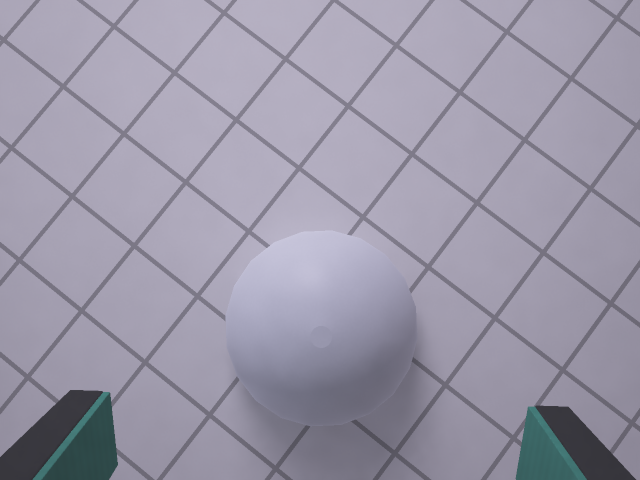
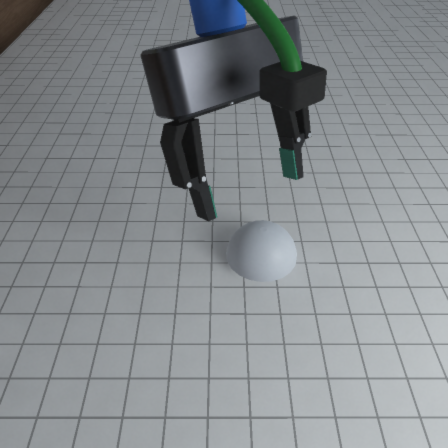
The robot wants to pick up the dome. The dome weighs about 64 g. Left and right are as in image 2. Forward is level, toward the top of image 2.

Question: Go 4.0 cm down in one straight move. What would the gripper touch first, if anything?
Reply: Nothing
